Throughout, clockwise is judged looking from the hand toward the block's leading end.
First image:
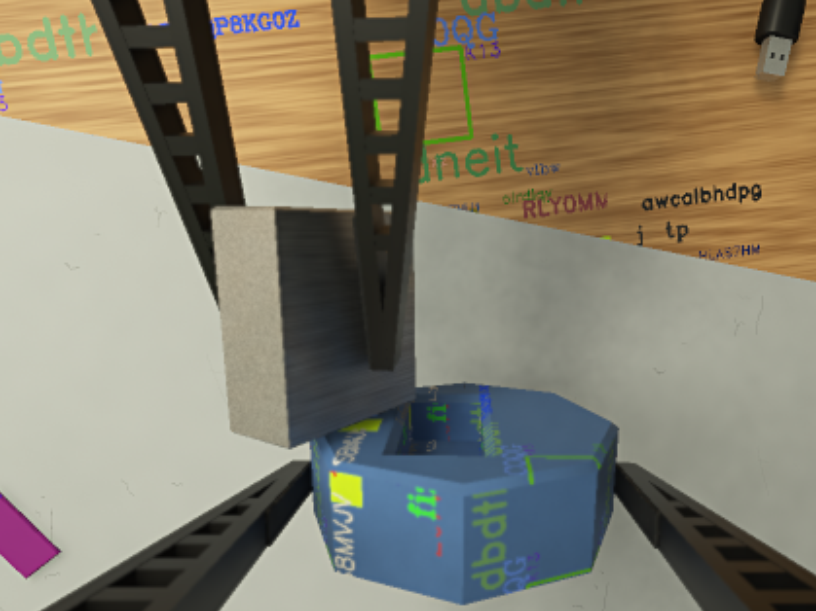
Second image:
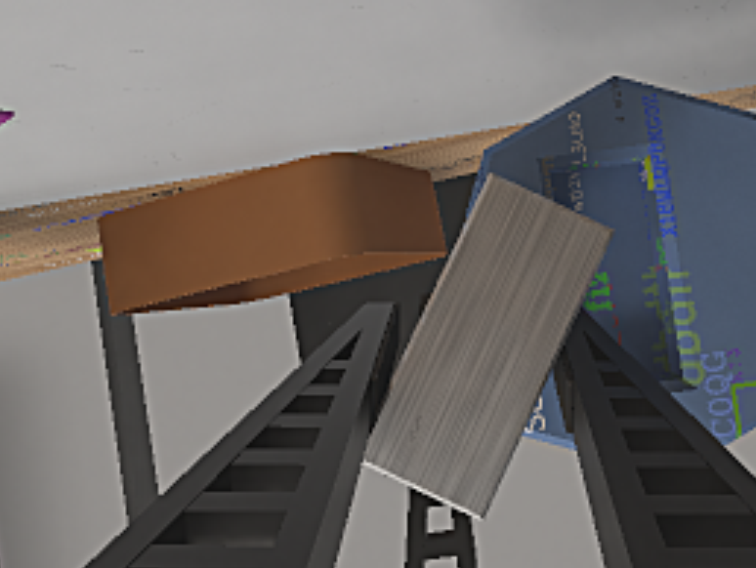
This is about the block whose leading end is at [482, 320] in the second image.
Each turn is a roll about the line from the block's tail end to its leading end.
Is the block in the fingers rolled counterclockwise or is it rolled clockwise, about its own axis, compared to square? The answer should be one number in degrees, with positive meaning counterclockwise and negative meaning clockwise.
-25
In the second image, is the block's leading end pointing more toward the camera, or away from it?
Away
